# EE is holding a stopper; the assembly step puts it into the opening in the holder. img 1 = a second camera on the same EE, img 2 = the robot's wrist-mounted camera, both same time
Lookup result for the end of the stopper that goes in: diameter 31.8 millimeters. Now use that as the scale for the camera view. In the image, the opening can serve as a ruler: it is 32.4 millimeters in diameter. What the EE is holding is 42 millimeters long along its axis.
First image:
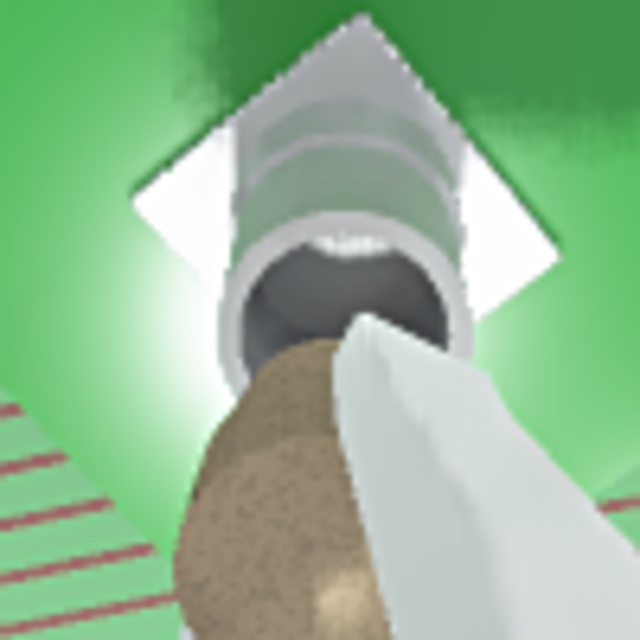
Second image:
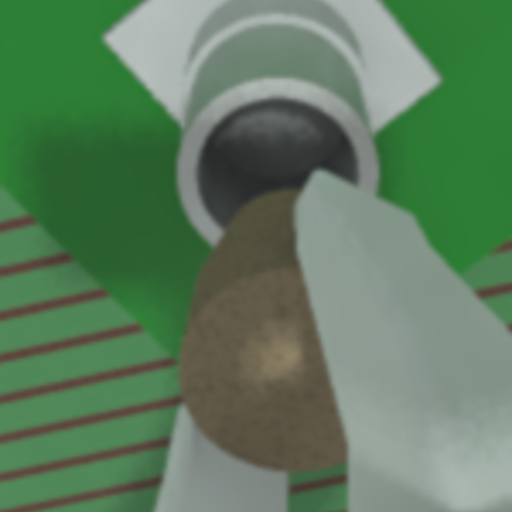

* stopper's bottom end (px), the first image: (329, 425)
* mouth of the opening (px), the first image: (344, 336)
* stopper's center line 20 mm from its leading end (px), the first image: (327, 489)
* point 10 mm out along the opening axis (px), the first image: (344, 359)
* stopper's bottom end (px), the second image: (290, 254)
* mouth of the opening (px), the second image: (278, 176)
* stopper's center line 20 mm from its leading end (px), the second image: (292, 305)
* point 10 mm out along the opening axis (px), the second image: (278, 194)
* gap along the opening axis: 36.4 mm
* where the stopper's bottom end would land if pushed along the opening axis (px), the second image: (287, 180)
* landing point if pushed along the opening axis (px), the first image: (332, 331)
